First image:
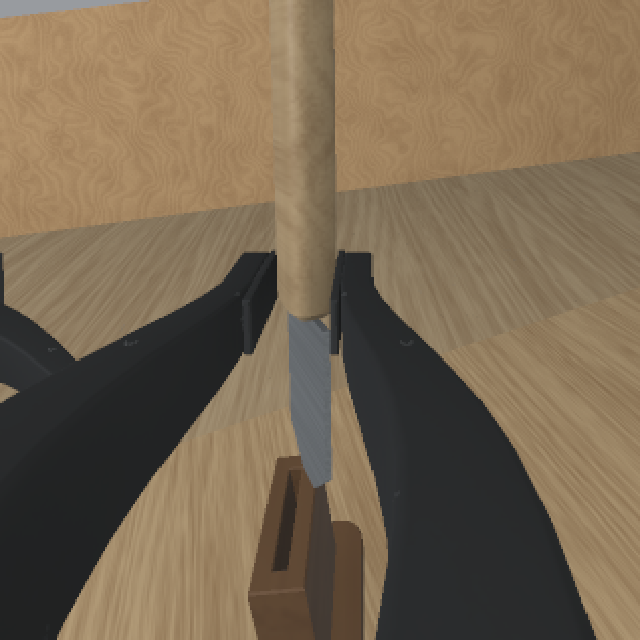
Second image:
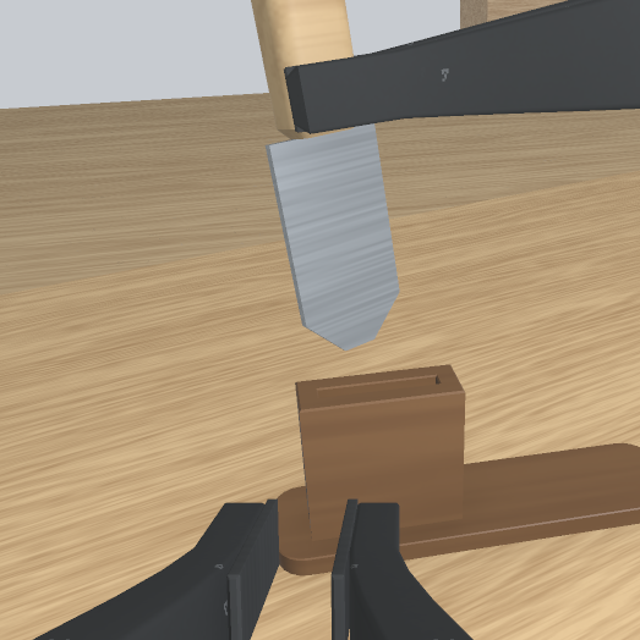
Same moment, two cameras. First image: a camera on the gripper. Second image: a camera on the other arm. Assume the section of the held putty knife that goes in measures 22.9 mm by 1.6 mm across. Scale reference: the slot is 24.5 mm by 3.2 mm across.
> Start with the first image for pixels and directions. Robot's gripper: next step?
Swing the held putty knife's top 8.2° left and 3.5° toward the camera, pivoting on its tip. Roll it 27.7° clockwise, as seen from its top. Shift the held putty knife 6.4 mm left and 1.0 mm toward the camera. Then guide it straight in.
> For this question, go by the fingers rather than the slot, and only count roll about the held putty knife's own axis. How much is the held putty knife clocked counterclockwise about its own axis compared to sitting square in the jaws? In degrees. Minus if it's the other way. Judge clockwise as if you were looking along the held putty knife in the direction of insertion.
27.7
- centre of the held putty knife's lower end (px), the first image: (309, 476)
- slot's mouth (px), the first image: (288, 513)
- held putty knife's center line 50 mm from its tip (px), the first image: (306, 275)
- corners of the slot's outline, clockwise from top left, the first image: (289, 468), (301, 467), (287, 568), (272, 570)
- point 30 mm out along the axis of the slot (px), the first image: (267, 406)
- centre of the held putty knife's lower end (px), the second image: (359, 344)
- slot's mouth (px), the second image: (378, 386)
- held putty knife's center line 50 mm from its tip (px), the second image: (313, 88)
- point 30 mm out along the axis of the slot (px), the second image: (373, 245)
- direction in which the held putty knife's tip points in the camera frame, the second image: [0.14, 0.91, 0.38]
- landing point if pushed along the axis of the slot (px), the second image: (360, 373)
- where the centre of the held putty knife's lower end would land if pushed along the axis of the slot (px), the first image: (314, 499)
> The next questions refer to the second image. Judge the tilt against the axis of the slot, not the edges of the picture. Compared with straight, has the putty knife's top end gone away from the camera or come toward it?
Away
